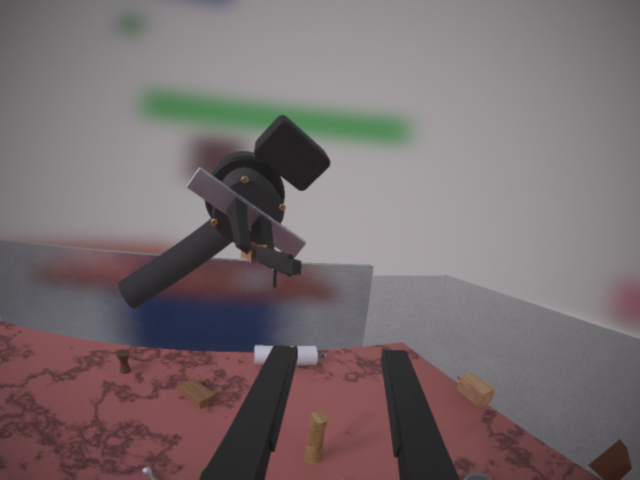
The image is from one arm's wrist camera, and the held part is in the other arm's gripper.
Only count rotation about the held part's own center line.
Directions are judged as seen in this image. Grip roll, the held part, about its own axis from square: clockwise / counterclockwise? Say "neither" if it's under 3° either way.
counterclockwise
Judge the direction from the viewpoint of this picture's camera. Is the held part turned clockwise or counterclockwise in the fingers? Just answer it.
counterclockwise
